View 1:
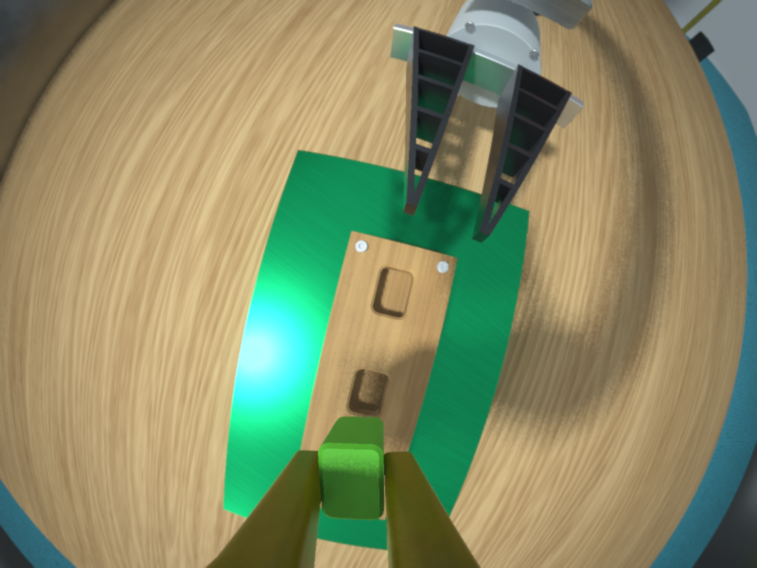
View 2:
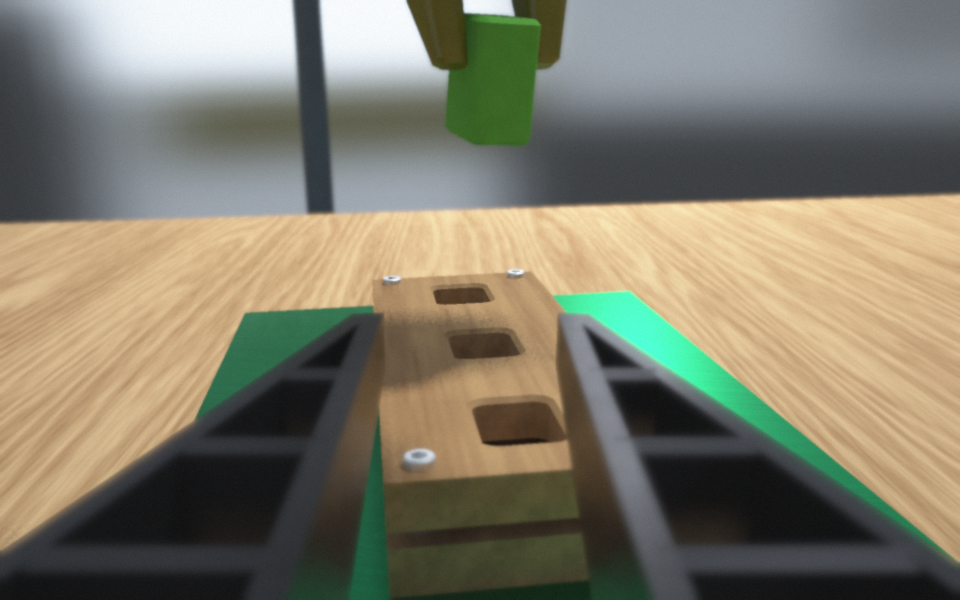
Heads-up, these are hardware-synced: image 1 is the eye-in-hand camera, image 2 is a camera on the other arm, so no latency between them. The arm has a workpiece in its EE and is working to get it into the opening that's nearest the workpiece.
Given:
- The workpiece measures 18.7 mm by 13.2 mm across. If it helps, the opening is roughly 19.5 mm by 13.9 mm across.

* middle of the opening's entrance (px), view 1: [368, 394]
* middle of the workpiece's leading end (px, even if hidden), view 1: [360, 447]
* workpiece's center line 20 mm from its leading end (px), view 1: [352, 477]
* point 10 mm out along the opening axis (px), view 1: [368, 401]
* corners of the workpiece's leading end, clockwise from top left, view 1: [339, 418], [380, 419], [380, 473], [340, 472]
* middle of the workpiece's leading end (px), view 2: [486, 137]
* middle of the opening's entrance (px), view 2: [483, 342]
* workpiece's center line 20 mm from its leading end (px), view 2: [493, 38]
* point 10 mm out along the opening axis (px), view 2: [482, 297]
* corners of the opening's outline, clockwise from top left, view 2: [446, 331], [507, 327], [522, 354], [455, 358]
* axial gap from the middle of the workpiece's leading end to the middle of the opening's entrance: 43.2 mm
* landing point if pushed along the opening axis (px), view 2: [490, 336]
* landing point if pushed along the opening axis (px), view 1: [361, 400]

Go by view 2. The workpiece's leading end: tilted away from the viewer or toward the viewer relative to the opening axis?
away

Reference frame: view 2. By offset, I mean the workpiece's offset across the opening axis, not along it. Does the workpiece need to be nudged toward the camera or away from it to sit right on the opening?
Toward it

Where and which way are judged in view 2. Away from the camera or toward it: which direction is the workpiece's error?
Away from the camera.

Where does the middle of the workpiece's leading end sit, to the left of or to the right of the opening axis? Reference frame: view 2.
right

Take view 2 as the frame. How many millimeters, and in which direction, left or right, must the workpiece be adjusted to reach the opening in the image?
1.6 mm, left

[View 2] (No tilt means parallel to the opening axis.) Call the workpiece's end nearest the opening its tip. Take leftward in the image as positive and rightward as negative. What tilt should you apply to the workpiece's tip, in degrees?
-6°

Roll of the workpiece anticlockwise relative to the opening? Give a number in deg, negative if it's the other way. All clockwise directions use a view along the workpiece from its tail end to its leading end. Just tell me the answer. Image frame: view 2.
14

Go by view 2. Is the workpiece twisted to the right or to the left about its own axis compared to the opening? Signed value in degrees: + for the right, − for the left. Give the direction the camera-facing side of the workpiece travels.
14

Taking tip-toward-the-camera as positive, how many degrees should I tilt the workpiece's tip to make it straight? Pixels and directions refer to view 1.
7 degrees

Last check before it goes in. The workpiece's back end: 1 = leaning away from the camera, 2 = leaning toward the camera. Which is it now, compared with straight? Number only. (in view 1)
2

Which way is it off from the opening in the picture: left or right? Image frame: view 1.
Left
